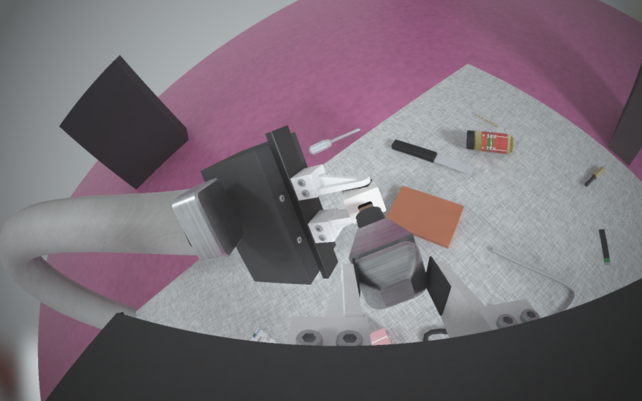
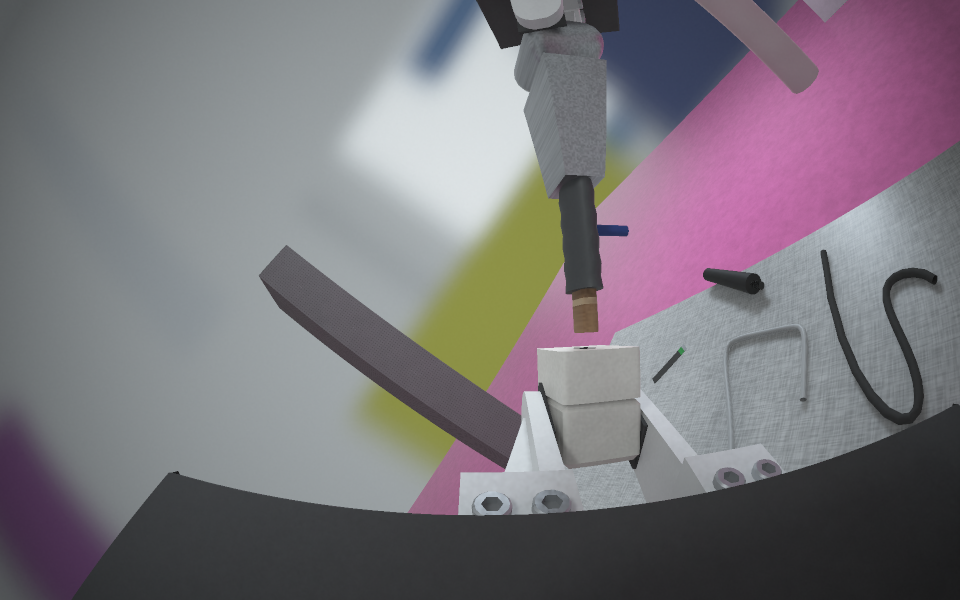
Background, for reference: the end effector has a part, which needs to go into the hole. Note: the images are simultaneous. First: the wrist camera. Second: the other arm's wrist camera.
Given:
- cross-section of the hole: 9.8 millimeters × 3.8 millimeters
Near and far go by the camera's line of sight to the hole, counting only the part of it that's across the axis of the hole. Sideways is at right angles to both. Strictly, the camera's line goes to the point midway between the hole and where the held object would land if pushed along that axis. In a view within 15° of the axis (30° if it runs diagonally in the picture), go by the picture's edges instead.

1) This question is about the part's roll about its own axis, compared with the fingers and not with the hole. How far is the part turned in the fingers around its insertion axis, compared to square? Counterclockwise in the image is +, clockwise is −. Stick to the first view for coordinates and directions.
24°
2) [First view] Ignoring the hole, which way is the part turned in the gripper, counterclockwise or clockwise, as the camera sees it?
It's turned counterclockwise in the gripper.
